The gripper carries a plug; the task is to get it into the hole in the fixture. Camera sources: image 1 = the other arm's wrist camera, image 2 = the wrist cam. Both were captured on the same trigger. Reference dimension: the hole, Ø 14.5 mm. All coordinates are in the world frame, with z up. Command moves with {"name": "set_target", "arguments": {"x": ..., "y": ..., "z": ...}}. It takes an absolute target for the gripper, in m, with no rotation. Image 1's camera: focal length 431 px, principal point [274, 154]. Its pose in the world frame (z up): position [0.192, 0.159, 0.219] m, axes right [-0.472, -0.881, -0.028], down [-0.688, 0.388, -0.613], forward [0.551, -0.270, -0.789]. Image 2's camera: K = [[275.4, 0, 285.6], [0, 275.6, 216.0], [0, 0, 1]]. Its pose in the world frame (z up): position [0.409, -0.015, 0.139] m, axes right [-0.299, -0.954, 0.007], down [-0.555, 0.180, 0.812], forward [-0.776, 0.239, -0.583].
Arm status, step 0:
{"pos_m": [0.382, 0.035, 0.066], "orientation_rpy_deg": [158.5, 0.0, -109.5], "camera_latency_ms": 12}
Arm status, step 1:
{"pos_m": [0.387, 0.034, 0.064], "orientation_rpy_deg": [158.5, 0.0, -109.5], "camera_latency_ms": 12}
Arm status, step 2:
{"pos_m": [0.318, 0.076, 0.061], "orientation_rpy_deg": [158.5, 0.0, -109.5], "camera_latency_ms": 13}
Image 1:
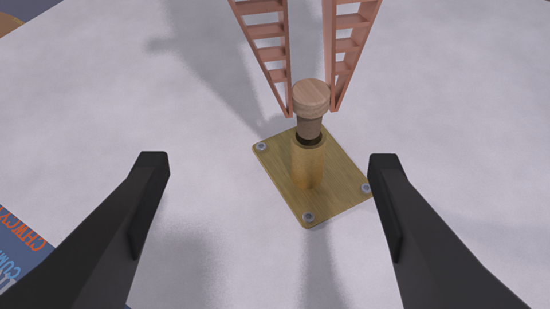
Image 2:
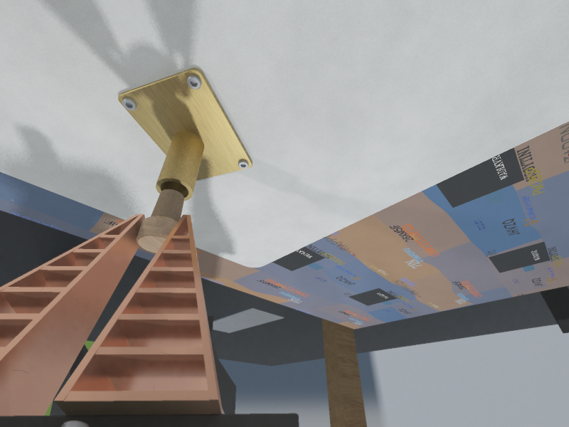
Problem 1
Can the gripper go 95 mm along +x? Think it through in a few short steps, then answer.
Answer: Now at [0.318, 0.076, 0.061]
Move by [0.095, 0.000, 0.000]
x: 0.318 + 0.095 = 0.413
y: 0.076 + 0.000 = 0.076
z: 0.061 + 0.000 = 0.061
So: {"name": "set_target", "arguments": {"x": 0.413, "y": 0.076, "z": 0.061}}
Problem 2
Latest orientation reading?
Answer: [158.5, 0.0, -109.5]
